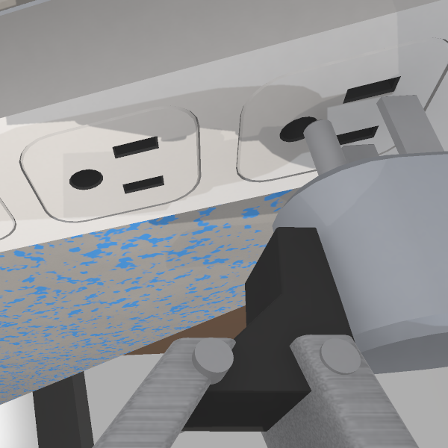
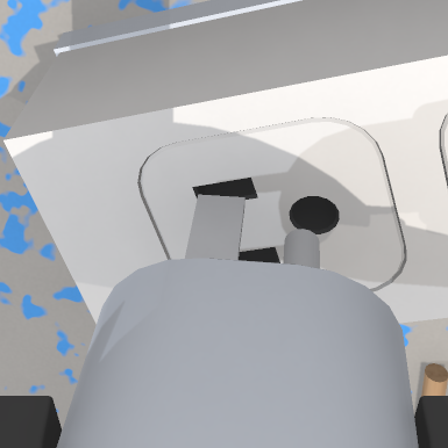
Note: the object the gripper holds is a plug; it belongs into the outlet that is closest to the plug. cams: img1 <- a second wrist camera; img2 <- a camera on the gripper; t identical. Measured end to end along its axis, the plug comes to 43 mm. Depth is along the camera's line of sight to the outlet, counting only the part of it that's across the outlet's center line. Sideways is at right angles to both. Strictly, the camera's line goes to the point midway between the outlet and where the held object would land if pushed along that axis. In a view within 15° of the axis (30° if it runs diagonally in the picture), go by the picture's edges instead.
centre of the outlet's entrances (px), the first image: (331, 121)
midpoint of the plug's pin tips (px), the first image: (347, 124)
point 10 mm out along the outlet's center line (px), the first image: (349, 165)
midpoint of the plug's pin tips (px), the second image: (259, 236)
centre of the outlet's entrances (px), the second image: (273, 221)
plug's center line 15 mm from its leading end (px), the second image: (250, 328)
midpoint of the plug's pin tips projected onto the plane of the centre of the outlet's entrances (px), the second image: (260, 227)
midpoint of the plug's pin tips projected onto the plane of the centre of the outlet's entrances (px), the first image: (344, 117)
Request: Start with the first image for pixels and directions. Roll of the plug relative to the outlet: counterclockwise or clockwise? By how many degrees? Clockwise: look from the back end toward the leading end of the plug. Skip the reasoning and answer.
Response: 16° clockwise
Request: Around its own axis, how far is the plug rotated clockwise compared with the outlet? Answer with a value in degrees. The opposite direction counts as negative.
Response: 16
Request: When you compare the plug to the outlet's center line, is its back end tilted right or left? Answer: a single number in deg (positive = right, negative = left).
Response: 0
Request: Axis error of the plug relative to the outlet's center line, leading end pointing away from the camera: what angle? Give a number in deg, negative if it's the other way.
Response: 0
